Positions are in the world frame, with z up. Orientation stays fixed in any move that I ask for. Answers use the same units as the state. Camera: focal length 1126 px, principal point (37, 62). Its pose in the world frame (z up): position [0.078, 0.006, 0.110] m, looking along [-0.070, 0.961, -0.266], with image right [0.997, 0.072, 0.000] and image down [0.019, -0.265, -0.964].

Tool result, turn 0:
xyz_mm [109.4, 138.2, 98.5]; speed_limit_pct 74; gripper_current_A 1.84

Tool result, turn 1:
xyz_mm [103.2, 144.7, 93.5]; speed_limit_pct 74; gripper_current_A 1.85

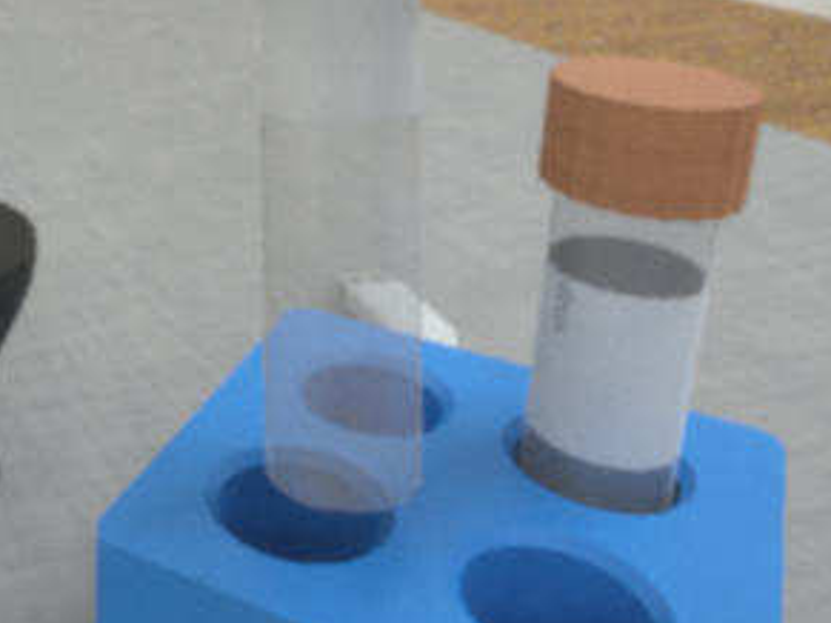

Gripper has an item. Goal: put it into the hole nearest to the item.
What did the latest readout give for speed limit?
74%
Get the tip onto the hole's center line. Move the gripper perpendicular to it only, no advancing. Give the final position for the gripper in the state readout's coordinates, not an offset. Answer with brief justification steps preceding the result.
Now at [103.2, 144.7, 93.5]
Move by [-5.2, 1.4, 0.0]
x: 103.2 - 5.2 = 98.0
y: 144.7 + 1.4 = 146.1
z: 93.5 + 0.0 = 93.5
Answer: [98.0, 146.1, 93.5]
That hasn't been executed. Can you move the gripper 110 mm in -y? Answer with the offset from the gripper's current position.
[0.0, -110.0, 0.0]
